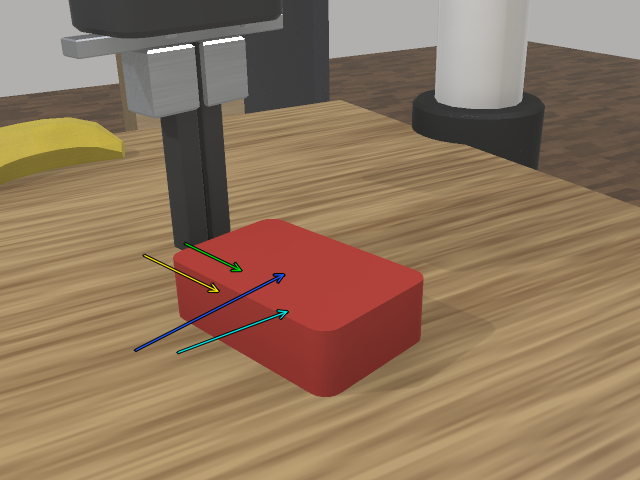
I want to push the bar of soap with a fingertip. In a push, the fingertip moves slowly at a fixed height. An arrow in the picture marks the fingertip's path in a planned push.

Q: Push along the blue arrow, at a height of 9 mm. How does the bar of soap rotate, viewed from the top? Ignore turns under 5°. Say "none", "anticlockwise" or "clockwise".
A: clockwise
